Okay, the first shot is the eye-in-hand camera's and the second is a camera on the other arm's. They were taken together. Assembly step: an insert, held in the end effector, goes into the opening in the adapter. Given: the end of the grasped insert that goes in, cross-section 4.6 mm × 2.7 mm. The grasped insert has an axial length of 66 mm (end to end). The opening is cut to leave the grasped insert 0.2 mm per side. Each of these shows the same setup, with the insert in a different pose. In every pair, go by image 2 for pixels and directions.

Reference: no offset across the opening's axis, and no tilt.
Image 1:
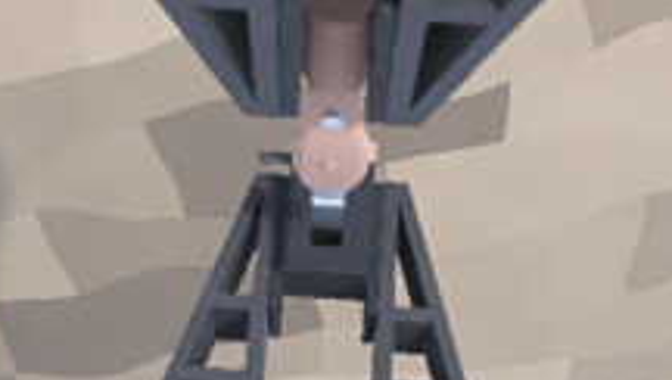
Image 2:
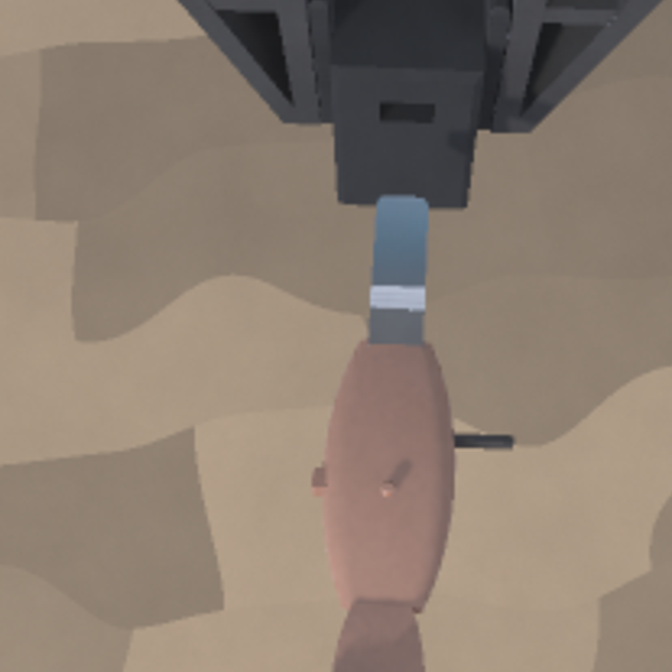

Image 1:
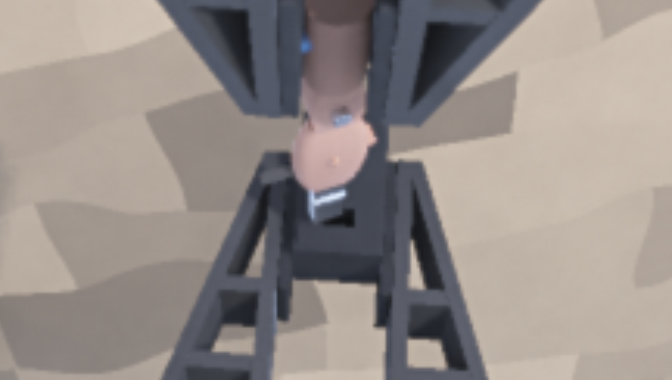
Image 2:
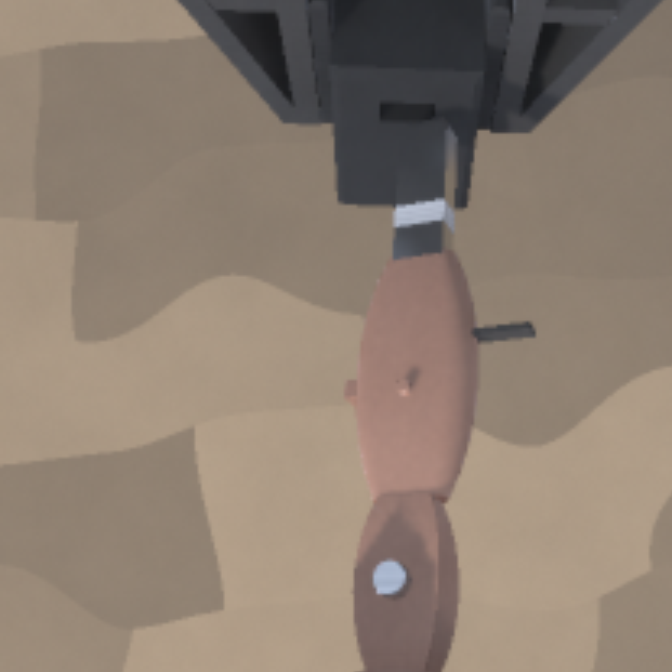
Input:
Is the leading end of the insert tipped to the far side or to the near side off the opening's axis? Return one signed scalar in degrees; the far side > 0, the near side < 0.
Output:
1

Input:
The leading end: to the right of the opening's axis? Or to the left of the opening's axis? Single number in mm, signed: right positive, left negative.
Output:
2

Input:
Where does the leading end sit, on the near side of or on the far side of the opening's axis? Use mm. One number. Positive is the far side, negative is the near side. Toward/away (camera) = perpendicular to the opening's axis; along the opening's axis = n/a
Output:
0

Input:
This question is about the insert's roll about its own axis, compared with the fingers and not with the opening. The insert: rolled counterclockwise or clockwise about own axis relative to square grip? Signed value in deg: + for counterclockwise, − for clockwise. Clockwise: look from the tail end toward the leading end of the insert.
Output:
23

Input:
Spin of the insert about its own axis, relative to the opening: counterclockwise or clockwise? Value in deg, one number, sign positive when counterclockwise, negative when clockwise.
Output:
23

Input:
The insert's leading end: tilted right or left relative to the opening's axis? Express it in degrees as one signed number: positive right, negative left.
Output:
0

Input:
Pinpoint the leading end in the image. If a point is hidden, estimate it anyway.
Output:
[429, 126]

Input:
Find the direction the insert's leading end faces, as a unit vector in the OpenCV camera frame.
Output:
[0.07, -0.87, 0.49]

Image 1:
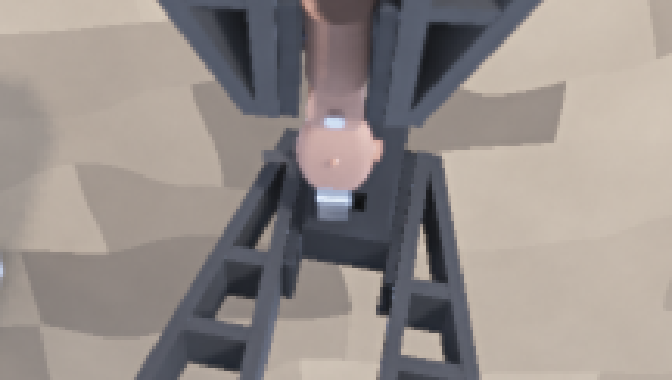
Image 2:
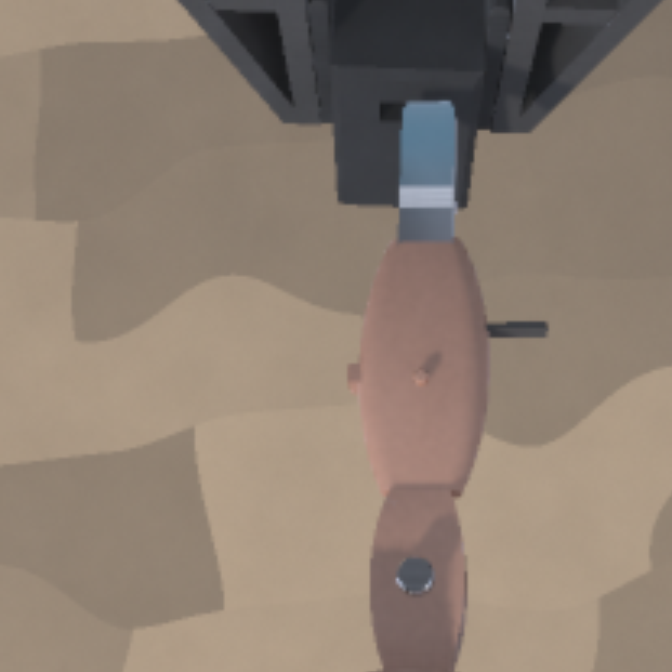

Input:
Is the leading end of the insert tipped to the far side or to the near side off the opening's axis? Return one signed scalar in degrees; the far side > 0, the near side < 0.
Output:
0

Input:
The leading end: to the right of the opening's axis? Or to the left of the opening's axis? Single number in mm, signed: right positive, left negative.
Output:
2

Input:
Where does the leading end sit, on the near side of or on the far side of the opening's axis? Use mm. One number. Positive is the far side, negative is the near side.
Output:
-4

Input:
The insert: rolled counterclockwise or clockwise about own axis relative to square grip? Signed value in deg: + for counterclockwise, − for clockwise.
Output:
0

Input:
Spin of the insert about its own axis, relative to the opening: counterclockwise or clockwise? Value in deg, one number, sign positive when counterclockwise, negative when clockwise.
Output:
6

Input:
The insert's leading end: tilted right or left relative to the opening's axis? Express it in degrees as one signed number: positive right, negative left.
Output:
-1

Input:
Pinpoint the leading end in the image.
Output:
[429, 108]

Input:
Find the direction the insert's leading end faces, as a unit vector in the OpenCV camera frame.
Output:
[0.04, -0.87, 0.48]

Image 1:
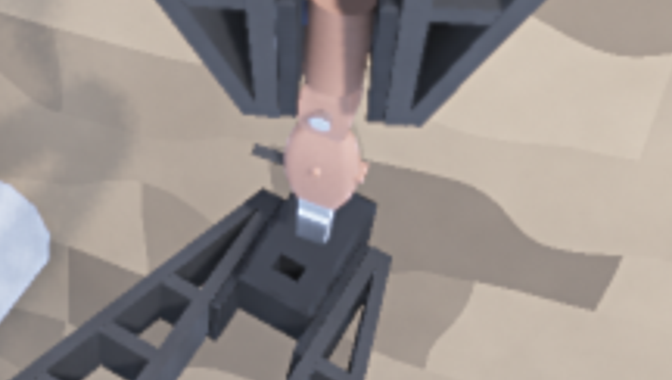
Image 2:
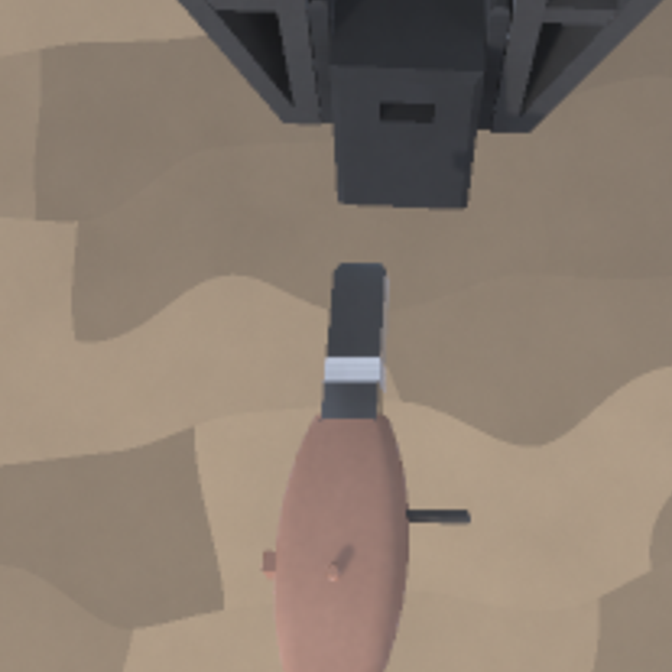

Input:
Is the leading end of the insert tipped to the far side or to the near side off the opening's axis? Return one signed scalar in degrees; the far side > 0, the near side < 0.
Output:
0

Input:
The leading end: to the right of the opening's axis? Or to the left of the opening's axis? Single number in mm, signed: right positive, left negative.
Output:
-3

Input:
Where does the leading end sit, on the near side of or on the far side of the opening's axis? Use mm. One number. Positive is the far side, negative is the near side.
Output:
1

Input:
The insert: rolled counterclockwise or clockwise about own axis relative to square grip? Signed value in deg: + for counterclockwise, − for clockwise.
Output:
-16

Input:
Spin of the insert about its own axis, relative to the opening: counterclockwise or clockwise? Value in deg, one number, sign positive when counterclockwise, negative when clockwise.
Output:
9

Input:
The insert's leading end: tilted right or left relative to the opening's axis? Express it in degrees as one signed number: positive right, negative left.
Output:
0

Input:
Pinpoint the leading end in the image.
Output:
[362, 268]

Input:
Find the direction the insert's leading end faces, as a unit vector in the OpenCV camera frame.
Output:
[0.06, -0.87, 0.48]

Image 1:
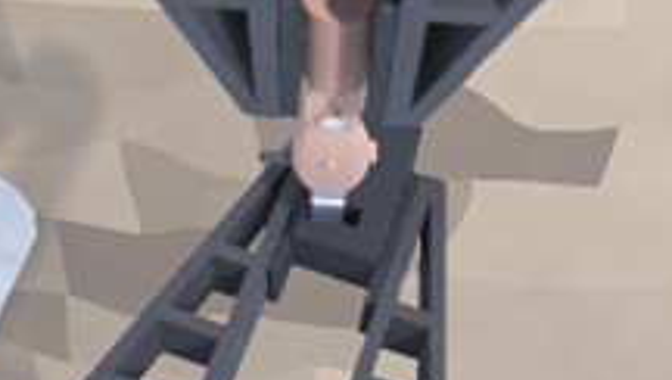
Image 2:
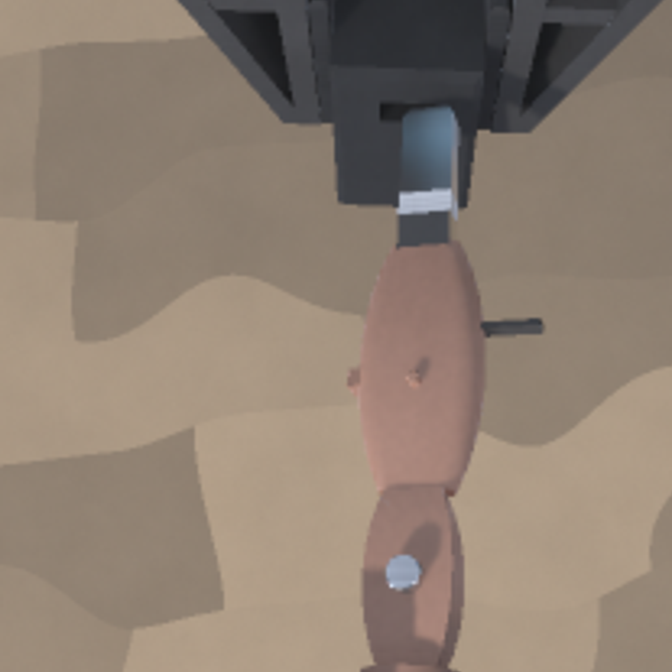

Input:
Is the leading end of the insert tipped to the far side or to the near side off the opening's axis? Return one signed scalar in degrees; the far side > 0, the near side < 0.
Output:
0

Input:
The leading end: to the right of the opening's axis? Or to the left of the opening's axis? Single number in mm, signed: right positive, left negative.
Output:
2

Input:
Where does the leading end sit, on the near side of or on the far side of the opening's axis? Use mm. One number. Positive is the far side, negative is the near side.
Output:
-2

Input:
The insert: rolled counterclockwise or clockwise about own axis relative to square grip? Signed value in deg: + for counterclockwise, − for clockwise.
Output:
0

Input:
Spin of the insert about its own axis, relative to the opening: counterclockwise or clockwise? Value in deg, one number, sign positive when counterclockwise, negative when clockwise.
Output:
15

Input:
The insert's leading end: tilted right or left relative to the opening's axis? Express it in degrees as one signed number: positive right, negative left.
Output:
0

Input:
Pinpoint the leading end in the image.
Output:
[431, 114]

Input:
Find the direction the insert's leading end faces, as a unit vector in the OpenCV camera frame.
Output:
[0.06, -0.88, 0.48]

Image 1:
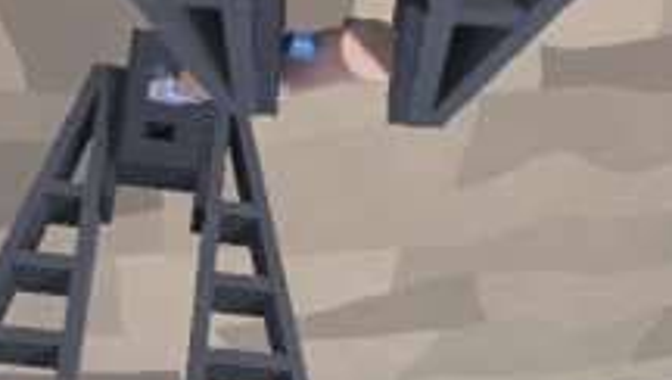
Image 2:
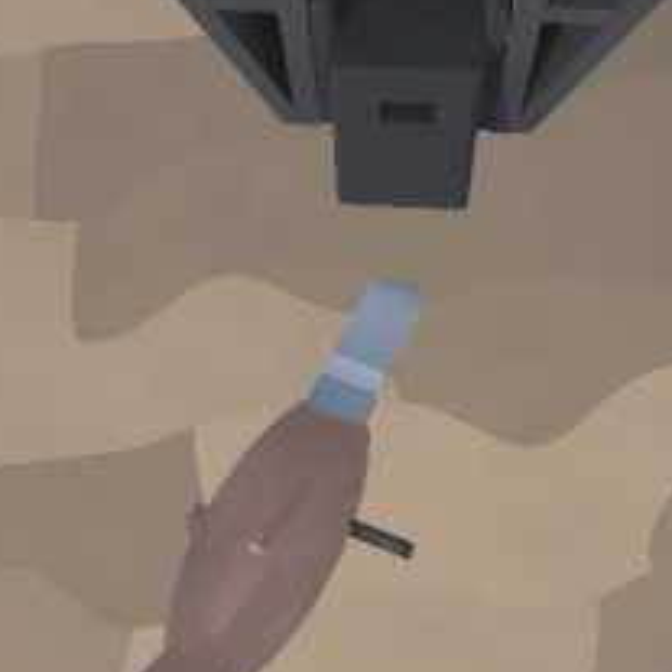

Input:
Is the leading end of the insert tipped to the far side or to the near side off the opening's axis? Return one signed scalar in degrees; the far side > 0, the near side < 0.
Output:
13

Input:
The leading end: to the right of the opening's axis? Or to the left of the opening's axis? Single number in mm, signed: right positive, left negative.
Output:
0

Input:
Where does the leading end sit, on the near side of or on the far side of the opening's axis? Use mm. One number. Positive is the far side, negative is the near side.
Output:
0

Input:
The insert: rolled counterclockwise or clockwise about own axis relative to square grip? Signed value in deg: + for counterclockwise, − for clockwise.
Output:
-5

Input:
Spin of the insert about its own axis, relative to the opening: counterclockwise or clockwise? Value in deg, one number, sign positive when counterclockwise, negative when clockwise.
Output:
0

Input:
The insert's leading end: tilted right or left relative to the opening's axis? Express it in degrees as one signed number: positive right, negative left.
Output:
20

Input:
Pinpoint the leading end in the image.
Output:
[399, 292]

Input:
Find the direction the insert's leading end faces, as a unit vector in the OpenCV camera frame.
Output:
[0.39, -0.68, 0.62]
